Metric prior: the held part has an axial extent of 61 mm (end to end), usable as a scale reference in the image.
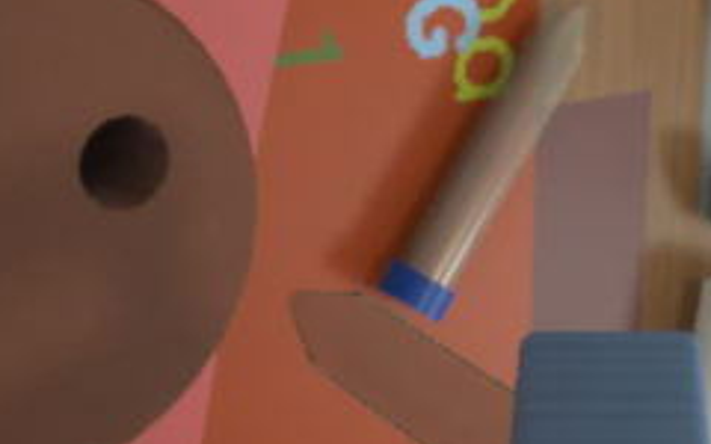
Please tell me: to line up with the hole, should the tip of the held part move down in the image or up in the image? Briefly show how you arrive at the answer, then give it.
Tip at (296, 300), hole at (124, 163)
Gap along the axis ≈ 32.9 mm
Pushed straight in, it lands at (176, 220)
Its miss has a component of 66.1 px down in the image
Scale that way ≈ 7.26 px/mm
Offset = 66.1 / 7.26 = 9.1 mm
=> up
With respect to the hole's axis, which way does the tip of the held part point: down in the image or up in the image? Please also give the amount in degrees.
up, 7°
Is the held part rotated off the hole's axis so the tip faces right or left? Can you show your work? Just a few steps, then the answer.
Tip at (296, 300)
30 mm back along its center line: (465, 417)
If it were straight, that would be at (443, 392)
The difference has a component of 24.8 px right
At about 8.55 px/mm, that's 24.8 / 8.55 = 2.9 mm
Its rear end leans asin(2.9 / 30) = 6° that way, so its tip points left
=> left
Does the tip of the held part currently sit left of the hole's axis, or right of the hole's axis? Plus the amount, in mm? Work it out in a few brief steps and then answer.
Tip at (296, 300), hole at (124, 163)
Gap along the axis ≈ 32.9 mm
Pushed straight in, it lands at (176, 220)
Its miss has a component of 47.7 px right
Scale that way ≈ 7.05 px/mm
Offset = 47.7 / 7.05 = 6.8 mm
=> right, 6.8 mm
